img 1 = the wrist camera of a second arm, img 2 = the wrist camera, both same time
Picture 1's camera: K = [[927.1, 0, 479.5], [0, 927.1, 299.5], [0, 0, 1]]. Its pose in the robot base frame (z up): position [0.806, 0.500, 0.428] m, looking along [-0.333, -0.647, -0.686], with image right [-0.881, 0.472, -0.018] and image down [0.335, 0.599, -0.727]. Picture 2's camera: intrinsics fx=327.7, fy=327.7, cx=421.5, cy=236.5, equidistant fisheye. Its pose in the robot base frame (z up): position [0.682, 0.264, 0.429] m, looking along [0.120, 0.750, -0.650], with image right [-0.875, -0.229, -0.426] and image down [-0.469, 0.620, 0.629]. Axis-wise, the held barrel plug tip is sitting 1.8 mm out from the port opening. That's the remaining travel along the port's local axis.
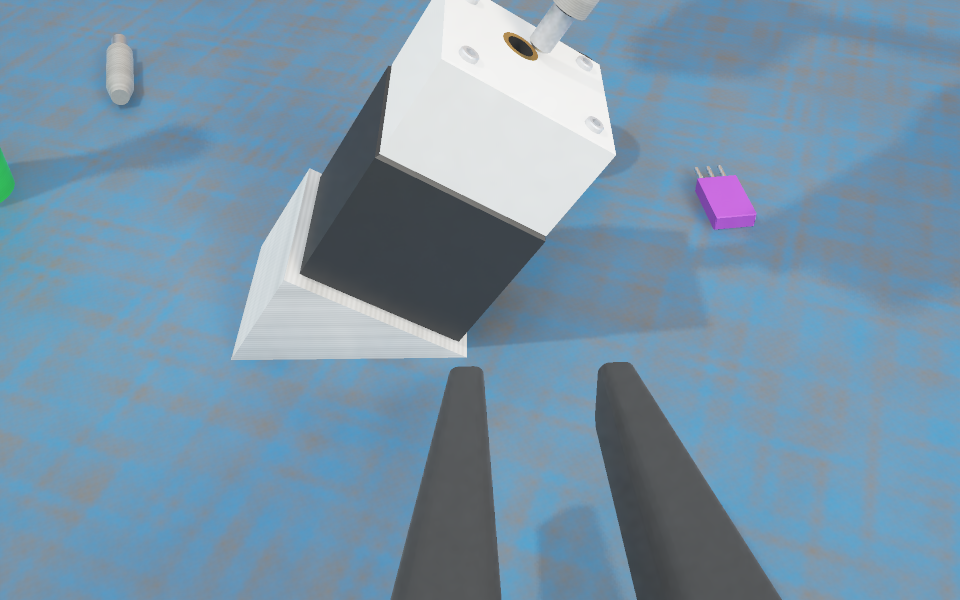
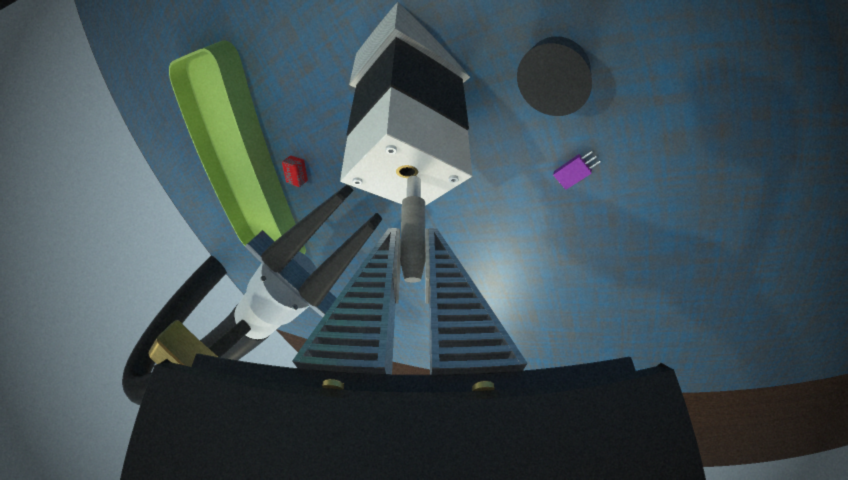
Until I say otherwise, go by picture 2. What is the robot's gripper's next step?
Move the held barrel plug 2.8 mm to the left and 1.9 mm toward the viewer. Then push it straight in.
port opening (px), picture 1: [520, 46]
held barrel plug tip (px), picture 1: [538, 47]
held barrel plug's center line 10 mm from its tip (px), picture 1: [565, 9]
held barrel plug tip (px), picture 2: [413, 178]
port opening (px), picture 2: [407, 171]
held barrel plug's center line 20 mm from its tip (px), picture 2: [413, 223]
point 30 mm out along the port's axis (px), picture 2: [405, 241]
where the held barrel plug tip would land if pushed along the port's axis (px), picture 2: [414, 174]
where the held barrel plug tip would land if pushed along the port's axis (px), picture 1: [533, 53]
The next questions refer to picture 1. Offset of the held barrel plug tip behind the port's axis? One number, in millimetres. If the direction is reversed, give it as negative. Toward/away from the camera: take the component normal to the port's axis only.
1.1
